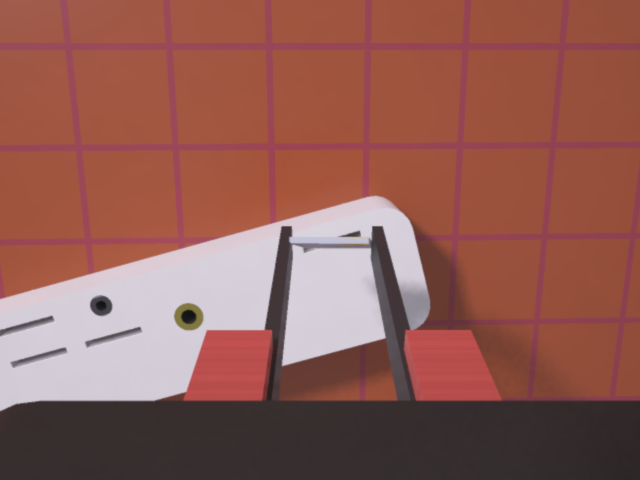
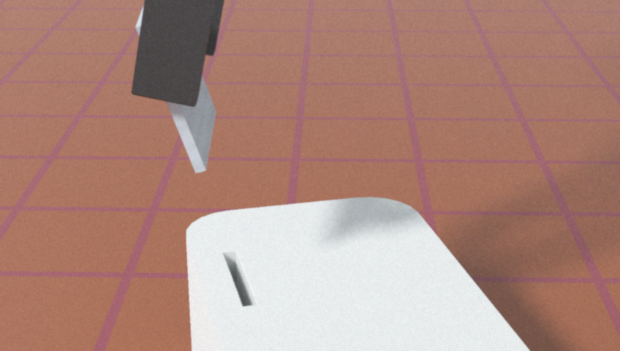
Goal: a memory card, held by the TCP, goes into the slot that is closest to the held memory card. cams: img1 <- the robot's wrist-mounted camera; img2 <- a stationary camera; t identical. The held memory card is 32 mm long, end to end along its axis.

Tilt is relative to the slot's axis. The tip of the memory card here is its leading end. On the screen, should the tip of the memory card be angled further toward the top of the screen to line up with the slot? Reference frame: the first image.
Yes
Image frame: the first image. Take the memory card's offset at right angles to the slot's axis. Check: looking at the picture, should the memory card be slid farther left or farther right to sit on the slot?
Farther left
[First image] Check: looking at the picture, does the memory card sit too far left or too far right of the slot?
Too far right
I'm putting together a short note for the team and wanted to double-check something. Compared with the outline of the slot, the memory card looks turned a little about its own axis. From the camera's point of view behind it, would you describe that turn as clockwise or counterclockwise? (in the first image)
Clockwise
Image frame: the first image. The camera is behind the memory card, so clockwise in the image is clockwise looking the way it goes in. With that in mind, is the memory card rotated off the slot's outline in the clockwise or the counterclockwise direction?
It's rotated off in the clockwise direction.
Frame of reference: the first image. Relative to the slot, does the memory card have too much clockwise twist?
Yes.
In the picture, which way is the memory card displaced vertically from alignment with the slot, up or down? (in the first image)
Up
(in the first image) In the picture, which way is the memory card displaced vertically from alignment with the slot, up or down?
Up
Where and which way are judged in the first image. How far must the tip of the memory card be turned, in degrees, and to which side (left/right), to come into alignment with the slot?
9 degrees, left
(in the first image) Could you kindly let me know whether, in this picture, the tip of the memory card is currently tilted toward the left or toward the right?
The tip is tilted toward the right.
